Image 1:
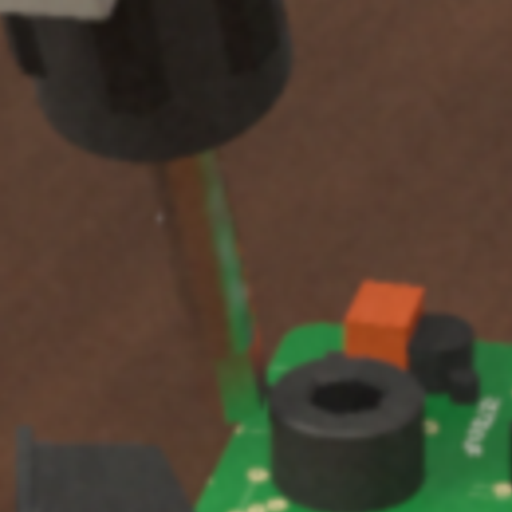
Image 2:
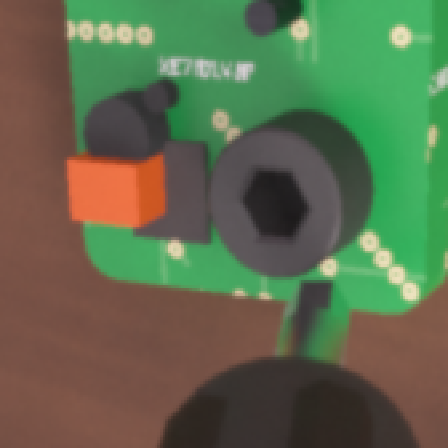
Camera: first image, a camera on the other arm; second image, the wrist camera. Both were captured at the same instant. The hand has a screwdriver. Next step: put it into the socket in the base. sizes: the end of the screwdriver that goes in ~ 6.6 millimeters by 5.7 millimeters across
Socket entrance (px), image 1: x=346, y=392
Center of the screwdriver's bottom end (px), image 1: x=236, y=399
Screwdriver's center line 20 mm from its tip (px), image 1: x=205, y=259
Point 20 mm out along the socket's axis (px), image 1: x=342, y=205
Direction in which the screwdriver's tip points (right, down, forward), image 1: [0.20, 0.70, 0.69]
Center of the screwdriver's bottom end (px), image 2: x=318, y=306
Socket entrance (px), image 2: x=272, y=205
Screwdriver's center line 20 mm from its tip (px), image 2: x=307, y=377
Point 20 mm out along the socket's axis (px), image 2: x=180, y=260
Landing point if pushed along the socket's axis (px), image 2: x=322, y=303
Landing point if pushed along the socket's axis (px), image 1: x=237, y=410

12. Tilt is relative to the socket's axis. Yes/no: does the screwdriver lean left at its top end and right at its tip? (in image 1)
yes

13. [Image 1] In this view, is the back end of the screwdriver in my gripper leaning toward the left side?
Yes

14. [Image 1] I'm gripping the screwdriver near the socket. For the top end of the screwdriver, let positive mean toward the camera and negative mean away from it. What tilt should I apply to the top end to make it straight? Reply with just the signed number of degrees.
-20

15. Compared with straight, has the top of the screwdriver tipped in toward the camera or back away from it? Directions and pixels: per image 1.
It has tipped 20 degrees in toward the camera.

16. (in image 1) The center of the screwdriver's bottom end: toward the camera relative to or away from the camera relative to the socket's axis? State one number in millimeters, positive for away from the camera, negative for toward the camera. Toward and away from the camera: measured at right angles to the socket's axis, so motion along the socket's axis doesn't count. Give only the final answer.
-3

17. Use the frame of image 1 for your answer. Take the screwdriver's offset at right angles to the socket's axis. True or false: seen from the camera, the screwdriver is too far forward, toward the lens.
True

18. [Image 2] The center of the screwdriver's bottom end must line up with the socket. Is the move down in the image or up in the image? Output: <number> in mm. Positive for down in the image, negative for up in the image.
-9

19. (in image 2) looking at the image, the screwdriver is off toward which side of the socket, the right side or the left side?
the right side

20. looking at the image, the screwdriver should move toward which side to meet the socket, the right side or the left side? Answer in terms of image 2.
the left side
